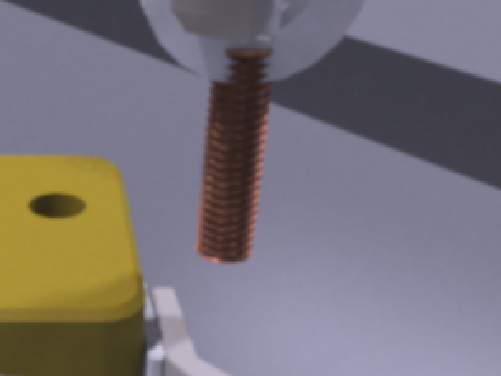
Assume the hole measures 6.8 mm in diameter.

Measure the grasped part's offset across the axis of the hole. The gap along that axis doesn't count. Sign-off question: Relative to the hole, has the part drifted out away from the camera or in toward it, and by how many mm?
In toward the camera, 9.2 mm
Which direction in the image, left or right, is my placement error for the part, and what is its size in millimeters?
Right, 18.5 mm
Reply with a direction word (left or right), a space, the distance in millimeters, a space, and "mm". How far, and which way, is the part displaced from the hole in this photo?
right 18.5 mm
